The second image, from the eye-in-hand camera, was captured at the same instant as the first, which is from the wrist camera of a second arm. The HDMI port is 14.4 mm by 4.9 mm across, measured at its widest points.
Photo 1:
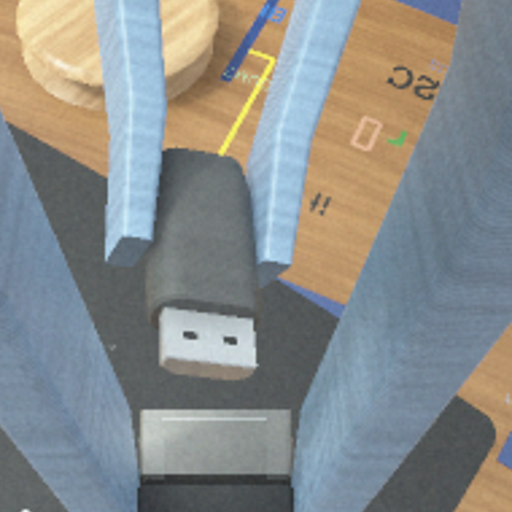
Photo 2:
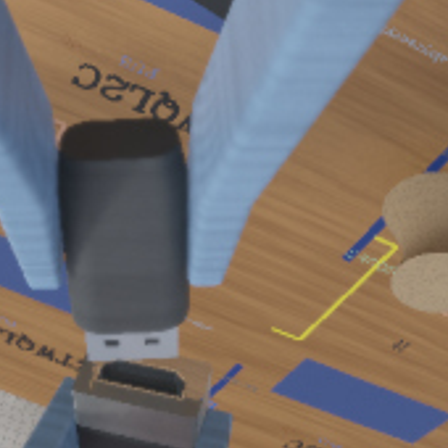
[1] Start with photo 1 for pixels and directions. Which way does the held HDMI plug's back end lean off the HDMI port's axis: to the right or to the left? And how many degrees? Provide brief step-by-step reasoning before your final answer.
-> Tip at [207, 370]
30 mm back along its center line: [199, 216]
If it were straight, that would be at [208, 210]
The difference has a component of 8.8 px to the left
At about 6.12 px/mm, that's 8.8 / 6.12 = 1.4 mm
Its back end leans asin(1.4 / 30) = 3° that way, so its tip points to the right
=> 3° left

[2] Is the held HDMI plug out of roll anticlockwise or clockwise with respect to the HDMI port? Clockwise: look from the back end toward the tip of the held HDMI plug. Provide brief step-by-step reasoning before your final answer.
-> Across its tip, its midline runs from [161, 364] to [252, 375]
Matched to the HDMI port, that would run from [160, 372] to [254, 368]
So it's rolled about 17° anticlockwise
=> anticlockwise

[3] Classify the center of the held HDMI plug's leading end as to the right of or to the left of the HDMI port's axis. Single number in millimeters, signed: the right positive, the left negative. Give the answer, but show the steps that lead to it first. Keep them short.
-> Tip at [207, 370], HDMI port at [215, 426]
Gap along the axis ≈ 8.6 mm
Pushed straight in, it lands at [207, 422]
Its miss has a component of 8.4 px to the left
Scale that way ≈ 6.9 px/mm
Offset = 8.4 / 6.9 = 1.2 mm
=> -1.2

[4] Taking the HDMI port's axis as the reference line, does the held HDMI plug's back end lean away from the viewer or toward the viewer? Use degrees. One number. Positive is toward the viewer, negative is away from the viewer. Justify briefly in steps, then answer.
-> Tip at [207, 370]
30 mm back along its center line: [199, 216]
If it were straight, that would be at [208, 210]
The difference has a component of 6.0 px away from the viewer
At about 3.69 px/mm, that's 6.0 / 3.69 = 1.6 mm
Its back end leans asin(1.6 / 30) = 3° that way, so its tip points toward the viewer
=> -3

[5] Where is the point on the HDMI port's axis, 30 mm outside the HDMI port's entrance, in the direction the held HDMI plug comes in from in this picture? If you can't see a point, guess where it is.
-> [215, 257]

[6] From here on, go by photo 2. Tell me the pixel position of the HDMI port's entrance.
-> [142, 376]

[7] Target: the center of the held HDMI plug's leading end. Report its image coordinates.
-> [133, 349]

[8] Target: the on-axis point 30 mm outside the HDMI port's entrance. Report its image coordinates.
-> [142, 251]

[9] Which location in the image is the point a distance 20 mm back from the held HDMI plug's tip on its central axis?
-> [126, 257]

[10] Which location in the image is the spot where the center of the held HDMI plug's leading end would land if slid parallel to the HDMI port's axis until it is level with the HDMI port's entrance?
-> [133, 381]
